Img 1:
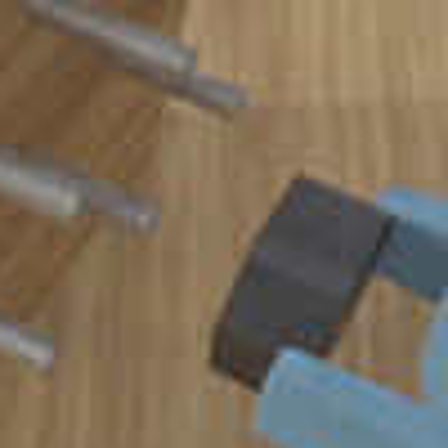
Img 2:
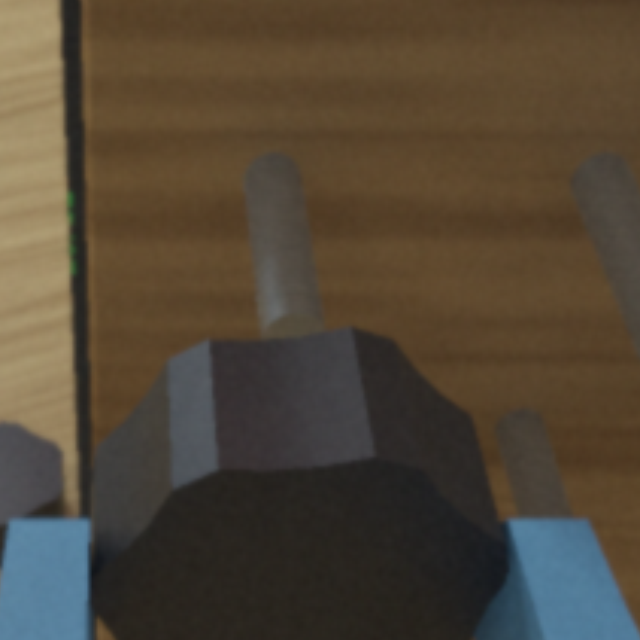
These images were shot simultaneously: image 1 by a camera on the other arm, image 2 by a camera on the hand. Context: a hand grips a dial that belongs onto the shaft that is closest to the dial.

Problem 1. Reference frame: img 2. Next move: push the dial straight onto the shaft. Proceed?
Not yet. Shift the dial 2.6 mm right and 10.2 mm away from the camera. Then slide it straight on.
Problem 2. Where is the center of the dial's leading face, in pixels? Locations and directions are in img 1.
(256, 269)
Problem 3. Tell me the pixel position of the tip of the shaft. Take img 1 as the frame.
(80, 208)
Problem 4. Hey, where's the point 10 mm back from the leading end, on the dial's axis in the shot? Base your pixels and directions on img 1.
(320, 299)
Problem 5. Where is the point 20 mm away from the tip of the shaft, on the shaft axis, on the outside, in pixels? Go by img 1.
(196, 264)
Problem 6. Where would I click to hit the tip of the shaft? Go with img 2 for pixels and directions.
(294, 339)
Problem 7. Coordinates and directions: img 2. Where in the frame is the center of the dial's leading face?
(282, 476)
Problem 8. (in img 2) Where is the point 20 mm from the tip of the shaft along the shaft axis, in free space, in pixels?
(312, 477)
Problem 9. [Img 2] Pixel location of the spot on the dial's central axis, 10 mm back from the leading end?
(292, 567)
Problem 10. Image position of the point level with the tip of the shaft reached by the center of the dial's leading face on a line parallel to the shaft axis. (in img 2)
(257, 260)
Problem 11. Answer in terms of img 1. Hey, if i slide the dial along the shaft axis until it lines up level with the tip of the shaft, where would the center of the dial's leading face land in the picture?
(73, 183)
